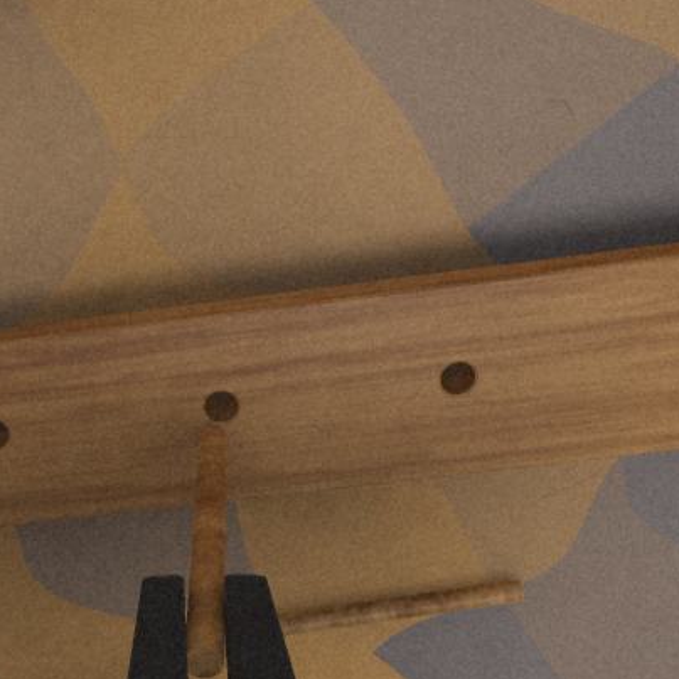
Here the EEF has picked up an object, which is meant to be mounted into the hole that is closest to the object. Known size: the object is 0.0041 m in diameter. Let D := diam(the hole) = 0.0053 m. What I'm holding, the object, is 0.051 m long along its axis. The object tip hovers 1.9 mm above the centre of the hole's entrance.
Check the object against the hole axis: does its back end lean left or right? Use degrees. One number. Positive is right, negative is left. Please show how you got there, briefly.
Leading end at x=213, y=438
50 mm back along its center line: x=204, y=654
If it were straight, that would be at x=232, y=655
The difference has a component of 27.7 px left
At about 9.65 px/mm, that's 27.7 / 9.65 = 2.9 mm
Its back end leans asin(2.9 / 50) = 3° that way, so its leading end points right
Answer: -3
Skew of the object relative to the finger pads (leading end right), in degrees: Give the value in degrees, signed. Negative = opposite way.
5
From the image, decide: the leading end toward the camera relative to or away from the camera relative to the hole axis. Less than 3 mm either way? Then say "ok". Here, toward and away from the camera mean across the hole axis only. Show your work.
Leading end at x=213, y=438, hole at x=221, y=407
Gap along the axis ≈ 1.9 mm
Pushed straight in, it lands at x=212, y=432
Its miss has a component of 23.7 px away from the camera
Scale that way ≈ 5.8 px/mm
Offset = 23.7 / 5.8 = 4.1 mm
Answer: away
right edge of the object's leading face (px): x=226, y=437
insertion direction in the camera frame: [0.01, -0.39, 0.92]
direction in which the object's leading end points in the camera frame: [0.07, -0.39, 0.92]
